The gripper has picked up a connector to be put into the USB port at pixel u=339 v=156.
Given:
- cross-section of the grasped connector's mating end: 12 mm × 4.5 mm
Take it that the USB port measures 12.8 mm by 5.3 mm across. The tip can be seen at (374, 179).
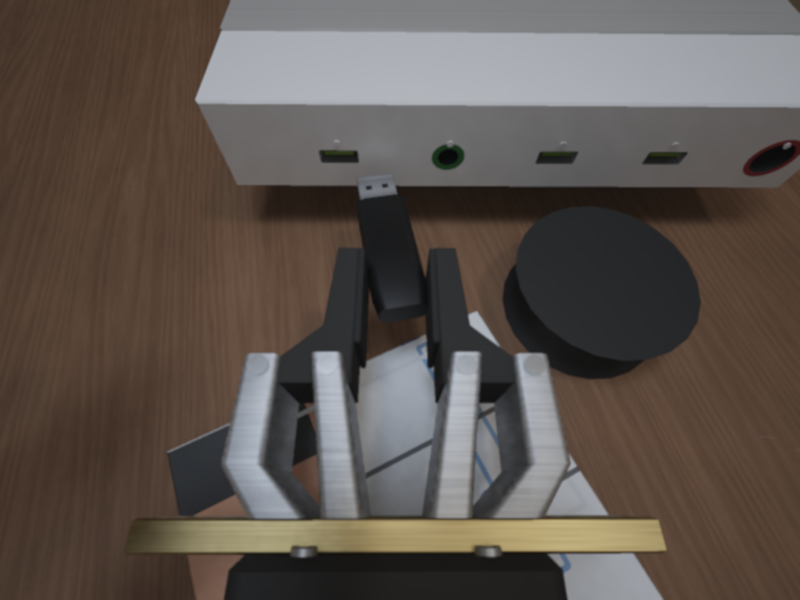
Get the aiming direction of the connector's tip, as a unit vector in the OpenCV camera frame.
[-0.18, -0.85, 0.49]

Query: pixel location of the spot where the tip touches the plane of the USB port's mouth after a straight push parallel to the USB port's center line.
(375, 169)

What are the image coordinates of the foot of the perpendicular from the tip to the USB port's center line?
(338, 167)

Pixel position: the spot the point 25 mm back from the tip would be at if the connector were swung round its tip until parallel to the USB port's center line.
(372, 239)

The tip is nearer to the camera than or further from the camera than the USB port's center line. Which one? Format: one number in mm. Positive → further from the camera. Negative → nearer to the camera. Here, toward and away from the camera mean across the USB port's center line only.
3.7

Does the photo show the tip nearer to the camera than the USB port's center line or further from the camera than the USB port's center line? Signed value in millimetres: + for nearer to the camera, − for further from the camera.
-3.7

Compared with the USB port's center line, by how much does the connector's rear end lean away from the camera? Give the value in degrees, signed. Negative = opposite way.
-4

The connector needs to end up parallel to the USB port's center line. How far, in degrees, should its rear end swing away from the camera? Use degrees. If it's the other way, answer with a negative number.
4

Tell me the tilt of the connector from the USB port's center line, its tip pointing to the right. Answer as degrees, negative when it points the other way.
-10

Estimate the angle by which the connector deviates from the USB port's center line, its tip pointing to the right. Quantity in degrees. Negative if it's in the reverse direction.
-10

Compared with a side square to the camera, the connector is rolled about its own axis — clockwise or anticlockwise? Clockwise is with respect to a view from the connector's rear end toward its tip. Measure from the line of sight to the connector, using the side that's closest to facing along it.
clockwise

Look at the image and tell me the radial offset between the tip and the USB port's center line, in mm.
12.8
